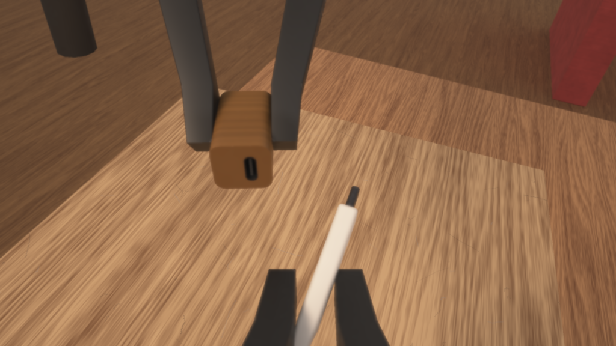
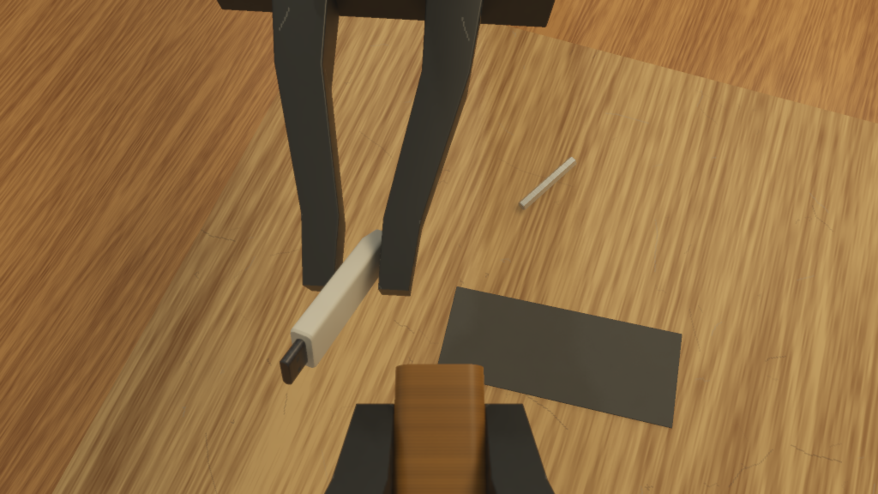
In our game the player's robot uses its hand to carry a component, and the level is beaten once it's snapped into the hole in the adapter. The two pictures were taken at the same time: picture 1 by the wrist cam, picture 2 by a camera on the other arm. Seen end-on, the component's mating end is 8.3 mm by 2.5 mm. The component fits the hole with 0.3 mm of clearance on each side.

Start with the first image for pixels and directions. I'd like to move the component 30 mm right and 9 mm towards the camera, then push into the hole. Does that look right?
No. That move goes the wrong way. Swing the component's rear end 23° right and 24° towards the camera, pivoting on its tip. Shift the component 30 mm left and 9 mm towards the camera. Then guide it straight in.
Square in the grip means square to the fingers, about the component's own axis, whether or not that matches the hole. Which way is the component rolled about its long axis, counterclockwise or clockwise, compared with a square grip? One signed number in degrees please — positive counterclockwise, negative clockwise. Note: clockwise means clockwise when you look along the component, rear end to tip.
1
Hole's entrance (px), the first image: x=250, y=169
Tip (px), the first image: x=355, y=190
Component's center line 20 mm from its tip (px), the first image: x=333, y=253
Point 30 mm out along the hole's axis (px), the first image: x=243, y=255
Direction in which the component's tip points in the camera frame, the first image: [0.35, -0.87, 0.34]
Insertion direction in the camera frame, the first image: [-0.04, -0.70, 0.72]
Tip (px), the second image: x=285, y=373
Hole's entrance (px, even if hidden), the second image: x=426, y=374
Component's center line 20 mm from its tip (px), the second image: x=331, y=310
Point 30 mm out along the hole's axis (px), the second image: x=427, y=238
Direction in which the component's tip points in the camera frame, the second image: [-0.38, 0.61, -0.70]
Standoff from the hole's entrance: 2 mm
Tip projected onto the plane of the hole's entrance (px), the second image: x=284, y=382
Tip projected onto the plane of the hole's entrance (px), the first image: x=354, y=186
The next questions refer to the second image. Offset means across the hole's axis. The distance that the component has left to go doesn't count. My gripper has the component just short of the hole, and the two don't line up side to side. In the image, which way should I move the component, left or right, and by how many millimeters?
Right, 29 mm
